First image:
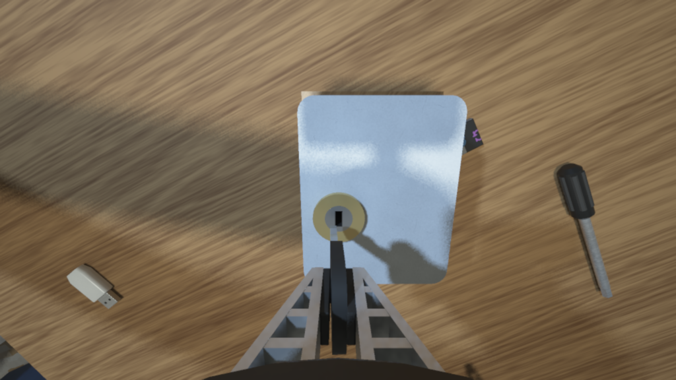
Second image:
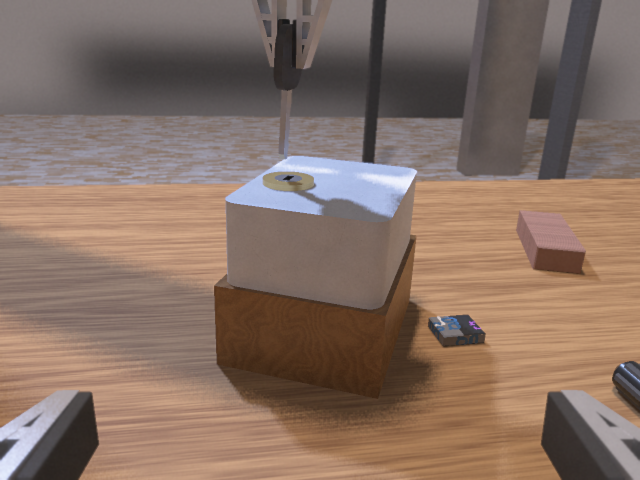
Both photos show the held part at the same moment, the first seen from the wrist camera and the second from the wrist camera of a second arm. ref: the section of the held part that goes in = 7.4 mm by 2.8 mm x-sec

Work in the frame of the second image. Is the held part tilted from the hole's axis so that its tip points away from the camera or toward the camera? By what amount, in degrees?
1 degree away
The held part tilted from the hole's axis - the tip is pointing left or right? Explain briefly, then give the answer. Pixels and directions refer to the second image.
Tip at (283, 158)
50 mm back along its center line: (289, 49)
If it were straight, that would be at (285, 48)
The difference has a component of 4.6 px right
At about 2.25 px/mm, that's 4.6 / 2.25 = 2.0 mm
Its back end leans asin(2.0 / 50) = 2° that way, so its tip points left
Final answer: Left
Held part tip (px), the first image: (333, 227)
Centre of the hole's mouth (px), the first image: (338, 218)
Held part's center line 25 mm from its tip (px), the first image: (334, 256)
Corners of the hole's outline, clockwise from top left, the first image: (335, 211), (342, 211), (342, 226), (335, 226)
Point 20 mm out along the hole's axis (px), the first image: (338, 237)
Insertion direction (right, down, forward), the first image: [0.00, -0.30, 0.96]
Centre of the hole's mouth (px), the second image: (288, 178)
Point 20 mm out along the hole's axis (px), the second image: (289, 137)
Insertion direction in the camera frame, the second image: [-0.04, 0.93, 0.37]
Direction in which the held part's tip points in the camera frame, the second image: [-0.08, 0.92, 0.38]
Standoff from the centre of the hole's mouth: 9.3 mm
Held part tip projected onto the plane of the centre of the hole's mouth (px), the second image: (283, 177)
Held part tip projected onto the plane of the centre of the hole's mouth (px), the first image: (333, 219)
